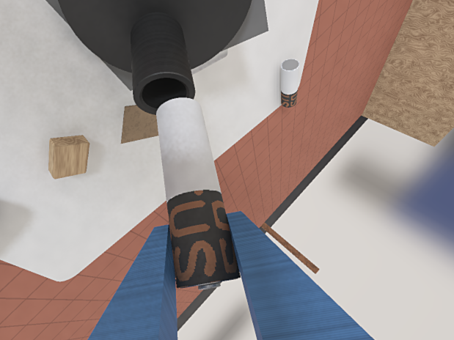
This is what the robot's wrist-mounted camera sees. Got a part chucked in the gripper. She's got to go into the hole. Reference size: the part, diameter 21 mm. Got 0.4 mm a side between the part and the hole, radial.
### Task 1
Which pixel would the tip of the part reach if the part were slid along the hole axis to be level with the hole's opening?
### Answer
[176, 94]
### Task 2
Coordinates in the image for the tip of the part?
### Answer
[178, 112]
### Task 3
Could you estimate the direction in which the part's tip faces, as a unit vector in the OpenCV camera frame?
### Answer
[-0.14, -0.86, 0.49]
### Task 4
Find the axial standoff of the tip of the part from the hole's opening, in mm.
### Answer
10.9 mm
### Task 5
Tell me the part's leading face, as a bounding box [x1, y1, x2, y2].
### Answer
[156, 97, 201, 125]
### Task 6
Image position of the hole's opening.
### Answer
[164, 96]
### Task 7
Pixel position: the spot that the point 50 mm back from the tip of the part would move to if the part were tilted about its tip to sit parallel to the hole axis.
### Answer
[196, 221]
